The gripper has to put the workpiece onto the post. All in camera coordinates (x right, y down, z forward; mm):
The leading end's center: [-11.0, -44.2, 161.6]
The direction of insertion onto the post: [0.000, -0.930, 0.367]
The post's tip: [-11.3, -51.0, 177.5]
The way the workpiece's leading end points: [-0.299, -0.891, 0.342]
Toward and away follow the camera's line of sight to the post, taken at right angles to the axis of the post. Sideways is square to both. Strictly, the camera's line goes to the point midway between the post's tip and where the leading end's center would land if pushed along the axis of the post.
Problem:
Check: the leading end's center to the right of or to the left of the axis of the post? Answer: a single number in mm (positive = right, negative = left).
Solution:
-0.7
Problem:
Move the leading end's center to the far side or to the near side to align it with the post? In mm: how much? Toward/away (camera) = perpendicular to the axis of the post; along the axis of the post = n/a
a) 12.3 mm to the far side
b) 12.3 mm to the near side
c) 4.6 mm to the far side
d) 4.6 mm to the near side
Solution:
a
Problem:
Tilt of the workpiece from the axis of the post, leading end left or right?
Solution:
left
